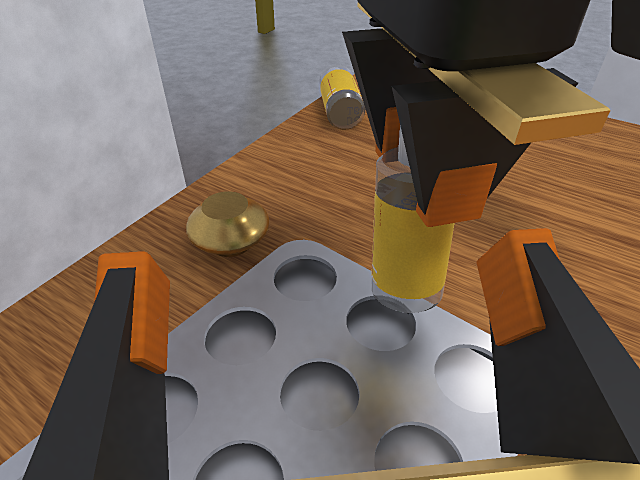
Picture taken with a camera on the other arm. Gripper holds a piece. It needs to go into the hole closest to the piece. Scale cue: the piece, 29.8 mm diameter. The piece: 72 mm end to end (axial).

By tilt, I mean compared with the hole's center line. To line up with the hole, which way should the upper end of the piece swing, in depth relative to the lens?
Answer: Toward the lens
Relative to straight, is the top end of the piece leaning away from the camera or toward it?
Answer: It leans 7 degrees away from the camera.
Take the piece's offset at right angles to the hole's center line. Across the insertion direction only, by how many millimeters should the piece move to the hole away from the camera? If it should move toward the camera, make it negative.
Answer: -4.1 mm
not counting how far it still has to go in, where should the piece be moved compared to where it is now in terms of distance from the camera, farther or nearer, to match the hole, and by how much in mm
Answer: nearer, 4.1 mm
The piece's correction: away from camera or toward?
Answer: Toward the camera.
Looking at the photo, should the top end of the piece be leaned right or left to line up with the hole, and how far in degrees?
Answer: Right, 4°
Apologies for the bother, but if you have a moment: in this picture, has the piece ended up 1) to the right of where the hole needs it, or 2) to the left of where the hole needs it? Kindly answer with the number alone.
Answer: 1
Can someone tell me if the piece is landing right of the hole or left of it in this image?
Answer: It's landing right of it.
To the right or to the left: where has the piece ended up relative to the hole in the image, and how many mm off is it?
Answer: To the right, 8.5 mm
